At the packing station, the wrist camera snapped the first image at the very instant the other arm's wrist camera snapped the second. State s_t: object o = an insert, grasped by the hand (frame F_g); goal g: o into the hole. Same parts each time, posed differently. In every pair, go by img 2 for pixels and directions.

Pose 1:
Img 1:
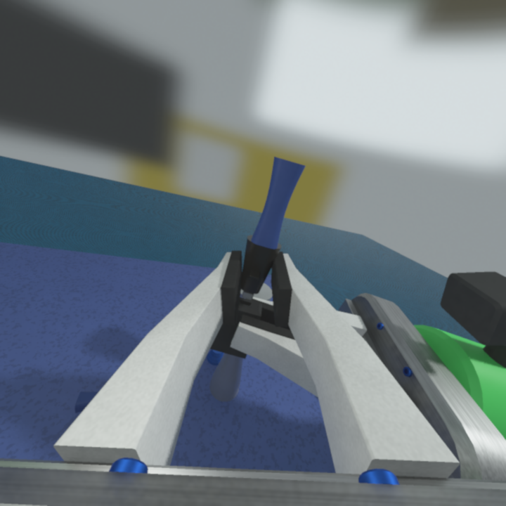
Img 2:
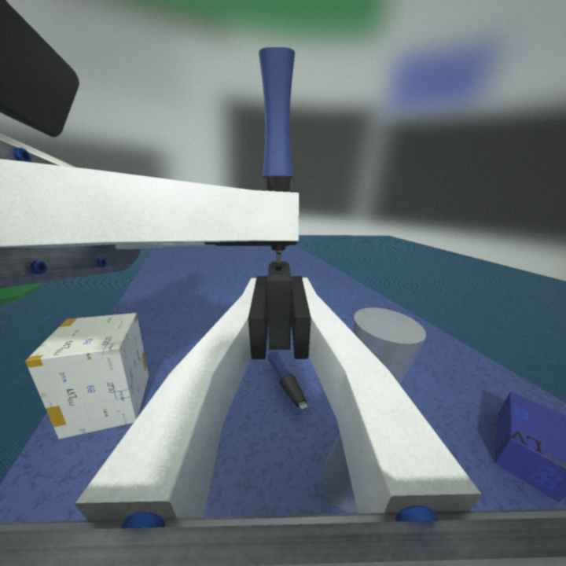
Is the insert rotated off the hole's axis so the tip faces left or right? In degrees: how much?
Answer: 0 deg
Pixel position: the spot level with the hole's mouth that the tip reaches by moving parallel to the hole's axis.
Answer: (278, 268)

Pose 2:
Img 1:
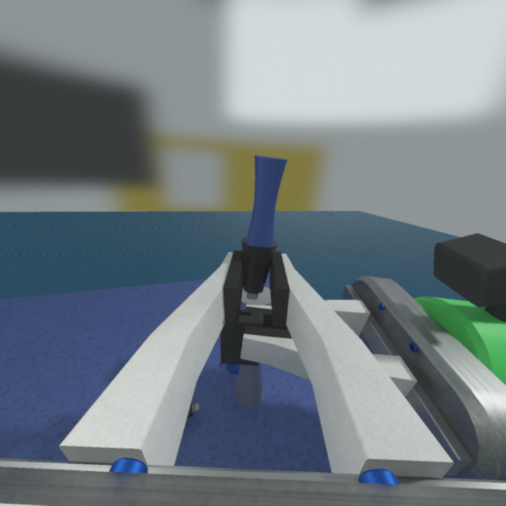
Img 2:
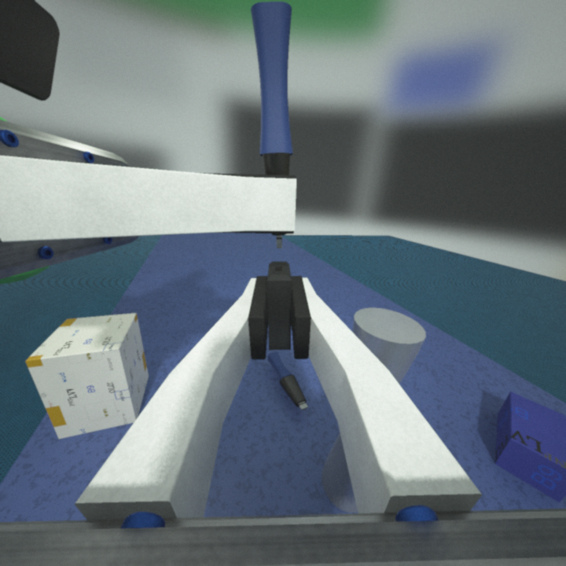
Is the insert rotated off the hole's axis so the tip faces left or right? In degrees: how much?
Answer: Right, 1 deg
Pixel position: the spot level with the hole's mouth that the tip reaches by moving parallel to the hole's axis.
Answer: (279, 270)

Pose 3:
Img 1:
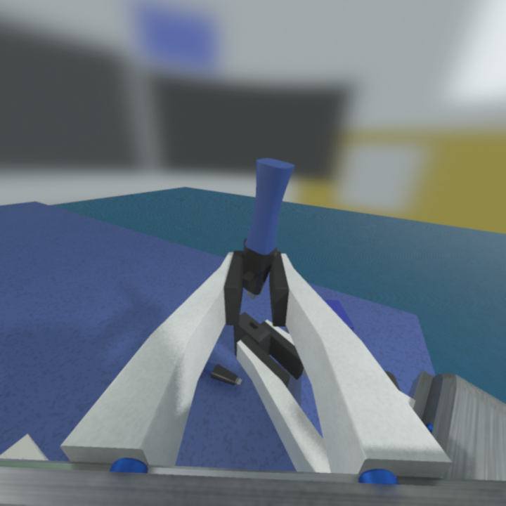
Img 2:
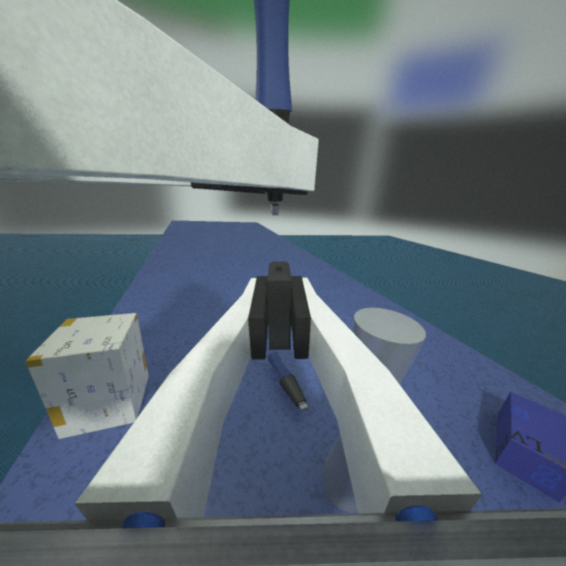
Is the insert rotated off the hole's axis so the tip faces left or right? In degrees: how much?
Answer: 0 deg
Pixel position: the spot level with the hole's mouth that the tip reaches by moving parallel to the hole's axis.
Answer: (275, 268)

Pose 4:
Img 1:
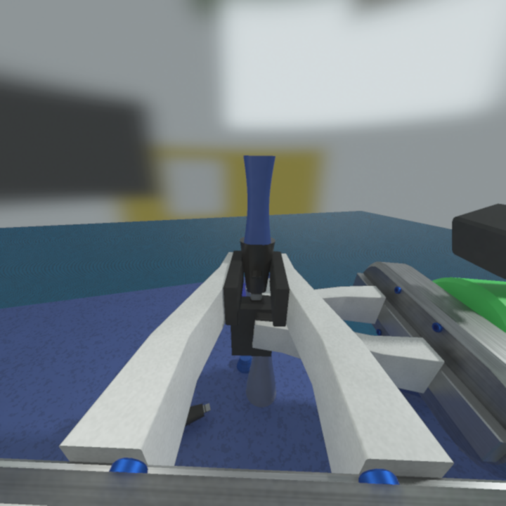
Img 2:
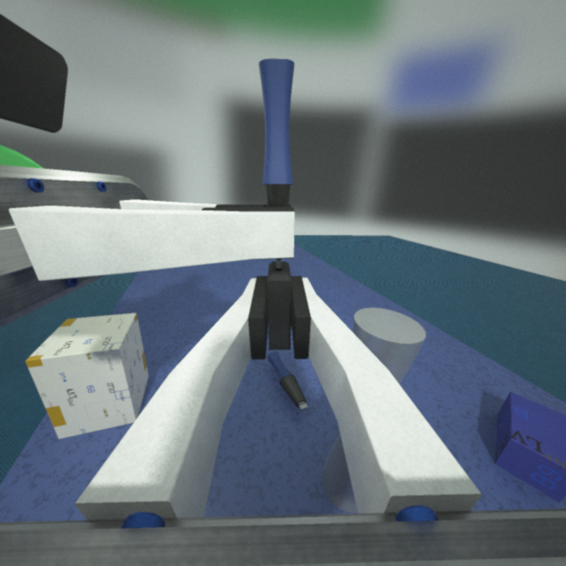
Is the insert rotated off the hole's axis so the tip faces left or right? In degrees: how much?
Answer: 0 deg
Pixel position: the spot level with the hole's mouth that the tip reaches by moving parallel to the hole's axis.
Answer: (278, 268)

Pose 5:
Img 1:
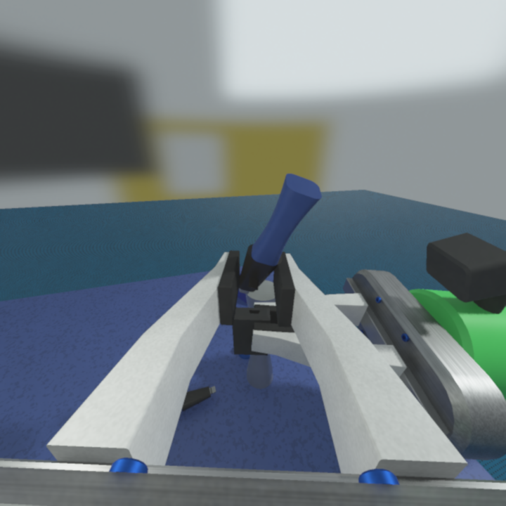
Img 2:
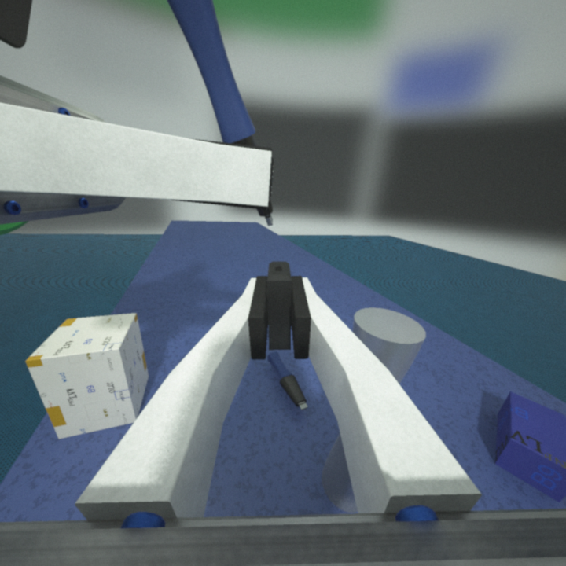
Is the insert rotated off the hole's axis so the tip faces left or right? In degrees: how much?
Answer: Right, 17 deg
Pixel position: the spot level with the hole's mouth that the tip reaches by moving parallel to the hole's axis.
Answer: (271, 264)
